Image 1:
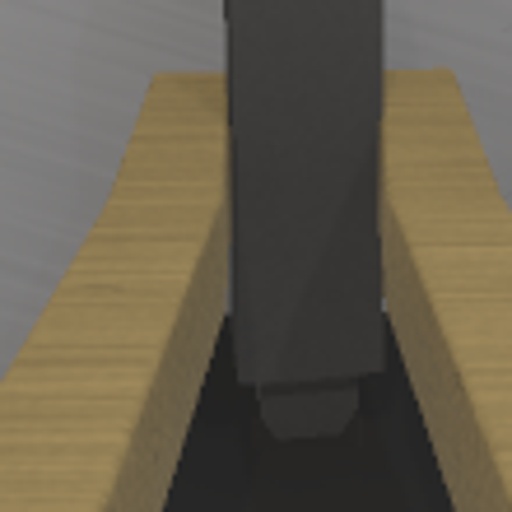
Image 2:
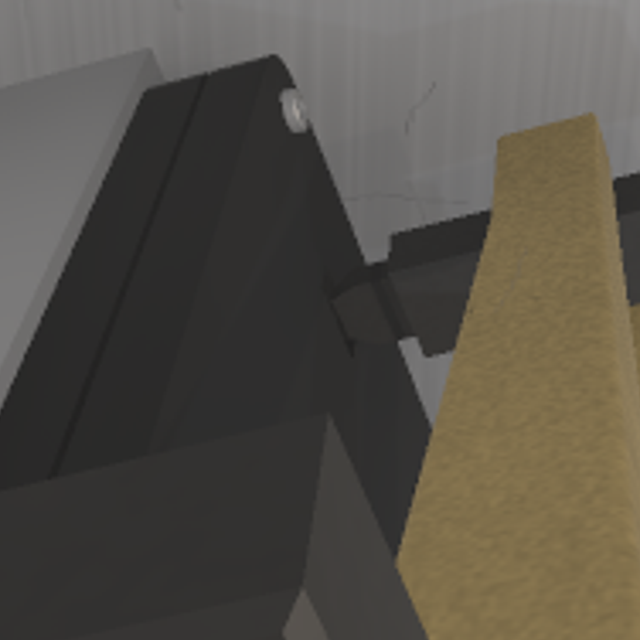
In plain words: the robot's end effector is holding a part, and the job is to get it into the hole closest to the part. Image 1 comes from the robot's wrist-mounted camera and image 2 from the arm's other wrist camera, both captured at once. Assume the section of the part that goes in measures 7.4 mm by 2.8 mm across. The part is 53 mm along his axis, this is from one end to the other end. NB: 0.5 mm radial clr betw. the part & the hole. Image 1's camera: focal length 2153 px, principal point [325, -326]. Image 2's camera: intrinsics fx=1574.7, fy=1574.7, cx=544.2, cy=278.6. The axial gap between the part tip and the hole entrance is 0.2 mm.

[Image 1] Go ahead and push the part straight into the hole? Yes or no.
No. Twist the part 7° clockwise, as seen from its rear end. Then guide it straight in.
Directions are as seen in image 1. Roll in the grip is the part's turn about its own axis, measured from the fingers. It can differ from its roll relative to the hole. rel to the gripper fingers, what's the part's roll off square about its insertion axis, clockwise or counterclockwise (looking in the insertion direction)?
counterclockwise
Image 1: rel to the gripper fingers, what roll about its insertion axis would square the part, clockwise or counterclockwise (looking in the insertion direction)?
clockwise
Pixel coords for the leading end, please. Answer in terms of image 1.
[307, 429]
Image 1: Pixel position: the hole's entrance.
[306, 431]
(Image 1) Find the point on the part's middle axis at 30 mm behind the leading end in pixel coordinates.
[303, 72]
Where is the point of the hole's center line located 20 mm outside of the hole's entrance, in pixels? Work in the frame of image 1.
[304, 197]
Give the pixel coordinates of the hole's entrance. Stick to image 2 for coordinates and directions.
[339, 313]
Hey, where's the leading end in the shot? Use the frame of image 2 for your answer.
[341, 313]
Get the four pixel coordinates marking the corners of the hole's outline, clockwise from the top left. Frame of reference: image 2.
[326, 265], [356, 337], [352, 360], [321, 287]
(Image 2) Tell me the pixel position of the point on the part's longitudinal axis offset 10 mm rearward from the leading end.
[443, 287]
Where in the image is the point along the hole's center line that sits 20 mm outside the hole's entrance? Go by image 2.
[546, 262]
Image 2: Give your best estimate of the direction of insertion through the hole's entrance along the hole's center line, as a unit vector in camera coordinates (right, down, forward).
[-0.96, 0.24, 0.13]
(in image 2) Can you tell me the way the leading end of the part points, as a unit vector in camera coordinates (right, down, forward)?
[-0.96, 0.24, 0.13]
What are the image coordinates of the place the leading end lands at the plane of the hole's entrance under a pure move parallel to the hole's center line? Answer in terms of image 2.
[339, 313]
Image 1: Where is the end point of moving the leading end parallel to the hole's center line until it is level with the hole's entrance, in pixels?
[307, 431]
